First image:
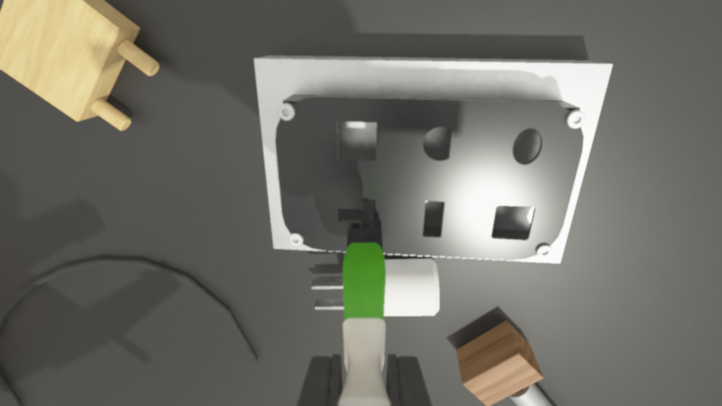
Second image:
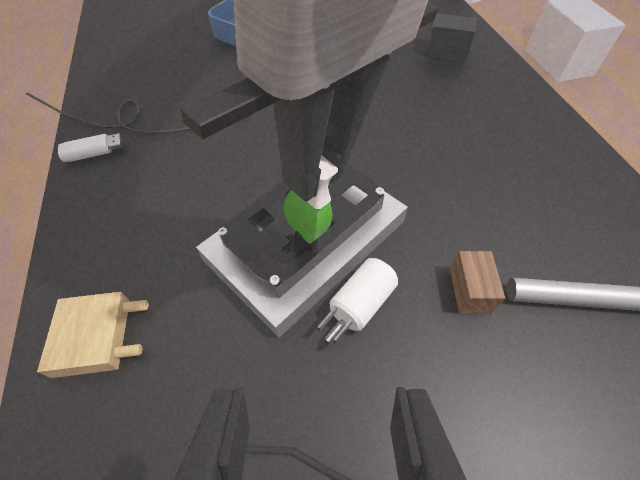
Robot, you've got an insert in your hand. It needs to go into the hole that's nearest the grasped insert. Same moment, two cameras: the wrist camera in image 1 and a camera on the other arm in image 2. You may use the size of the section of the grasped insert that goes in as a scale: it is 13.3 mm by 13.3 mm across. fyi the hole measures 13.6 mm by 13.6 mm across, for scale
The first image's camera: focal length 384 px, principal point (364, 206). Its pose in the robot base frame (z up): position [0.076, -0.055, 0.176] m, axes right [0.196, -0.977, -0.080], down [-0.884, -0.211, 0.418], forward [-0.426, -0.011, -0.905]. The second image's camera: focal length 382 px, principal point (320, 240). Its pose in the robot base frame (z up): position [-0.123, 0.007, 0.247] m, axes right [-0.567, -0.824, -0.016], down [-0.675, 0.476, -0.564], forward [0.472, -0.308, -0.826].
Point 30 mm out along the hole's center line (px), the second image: (288, 217)
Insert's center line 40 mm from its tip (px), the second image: (308, 209)
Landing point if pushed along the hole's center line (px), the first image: (364, 230)
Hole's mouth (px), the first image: (356, 216)
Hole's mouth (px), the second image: (292, 245)
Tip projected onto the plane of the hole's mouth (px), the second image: (302, 247)
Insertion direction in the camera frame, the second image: [0.02, 0.56, 0.83]
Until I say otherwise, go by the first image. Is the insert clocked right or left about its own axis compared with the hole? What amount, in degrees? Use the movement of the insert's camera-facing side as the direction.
0 degrees
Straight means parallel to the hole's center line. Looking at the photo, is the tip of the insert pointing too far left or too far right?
It's pointing too far left.
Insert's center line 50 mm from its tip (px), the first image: (364, 331)
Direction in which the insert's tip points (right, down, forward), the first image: [0.00, -0.53, 0.85]
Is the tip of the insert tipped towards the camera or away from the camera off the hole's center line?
Towards
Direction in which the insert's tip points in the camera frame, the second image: [-0.13, 0.54, 0.83]
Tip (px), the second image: (302, 246)
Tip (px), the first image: (364, 232)
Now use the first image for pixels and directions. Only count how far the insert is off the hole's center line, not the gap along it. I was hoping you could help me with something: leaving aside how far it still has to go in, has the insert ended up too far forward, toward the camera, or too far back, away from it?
back
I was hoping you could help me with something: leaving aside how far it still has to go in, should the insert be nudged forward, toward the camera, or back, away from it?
forward
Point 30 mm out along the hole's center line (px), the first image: (347, 255)
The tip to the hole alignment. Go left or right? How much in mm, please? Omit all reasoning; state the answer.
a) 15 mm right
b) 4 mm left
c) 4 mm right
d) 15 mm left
b
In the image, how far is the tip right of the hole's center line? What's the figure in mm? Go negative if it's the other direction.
+4
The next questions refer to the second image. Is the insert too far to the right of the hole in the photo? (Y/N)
Y
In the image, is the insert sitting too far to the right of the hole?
Yes
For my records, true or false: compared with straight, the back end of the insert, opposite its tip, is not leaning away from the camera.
True
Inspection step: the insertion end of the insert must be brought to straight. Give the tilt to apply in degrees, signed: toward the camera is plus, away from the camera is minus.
3°
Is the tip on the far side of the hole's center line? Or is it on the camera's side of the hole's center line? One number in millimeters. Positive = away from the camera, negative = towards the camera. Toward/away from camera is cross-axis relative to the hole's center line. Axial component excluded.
-3
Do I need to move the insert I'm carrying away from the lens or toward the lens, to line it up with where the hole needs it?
I need to move it away from the lens.
